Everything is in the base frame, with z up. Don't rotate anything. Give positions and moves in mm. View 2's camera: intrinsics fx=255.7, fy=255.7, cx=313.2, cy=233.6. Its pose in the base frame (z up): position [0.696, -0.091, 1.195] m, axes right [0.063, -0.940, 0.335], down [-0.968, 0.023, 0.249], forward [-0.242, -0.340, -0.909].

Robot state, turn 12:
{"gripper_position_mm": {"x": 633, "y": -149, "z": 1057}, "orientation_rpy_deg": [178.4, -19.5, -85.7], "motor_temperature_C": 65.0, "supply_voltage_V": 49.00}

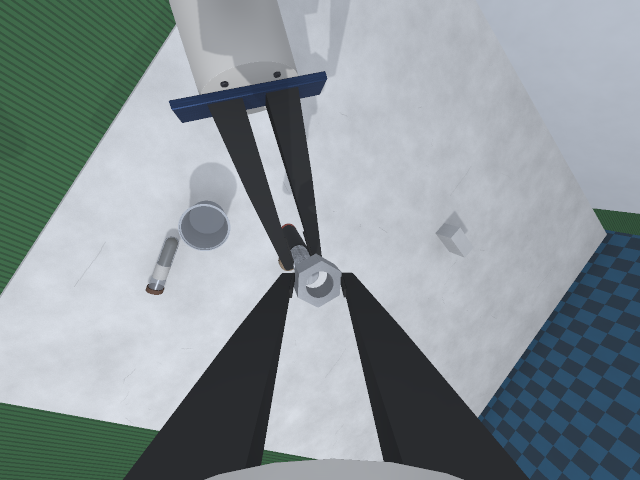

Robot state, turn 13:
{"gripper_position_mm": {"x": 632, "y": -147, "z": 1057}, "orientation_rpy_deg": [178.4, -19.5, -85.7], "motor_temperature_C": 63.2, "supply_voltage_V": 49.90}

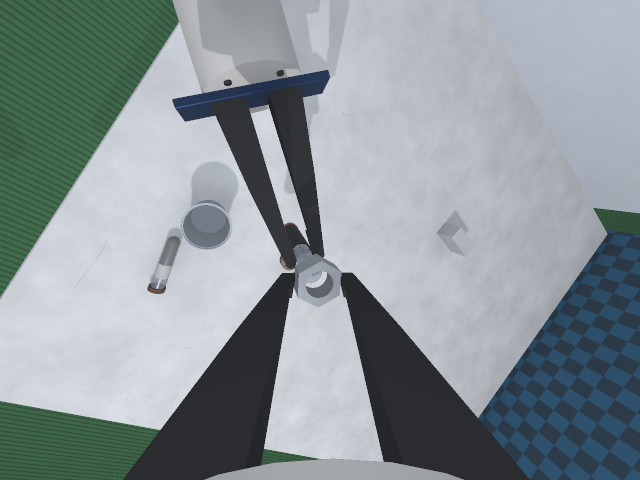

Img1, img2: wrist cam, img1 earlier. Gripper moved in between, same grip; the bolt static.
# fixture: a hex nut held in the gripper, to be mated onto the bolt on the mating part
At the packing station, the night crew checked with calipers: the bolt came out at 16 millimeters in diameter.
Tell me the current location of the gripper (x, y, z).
{"x": 632, "y": -147, "z": 1057}
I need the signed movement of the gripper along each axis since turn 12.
{"x": -1, "y": 2, "z": 0}
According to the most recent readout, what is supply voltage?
49.90 V
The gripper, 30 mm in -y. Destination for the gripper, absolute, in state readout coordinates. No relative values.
{"x": 632, "y": -177, "z": 1057}
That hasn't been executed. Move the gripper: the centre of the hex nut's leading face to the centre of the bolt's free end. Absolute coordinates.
{"x": 629, "y": -149, "z": 1046}
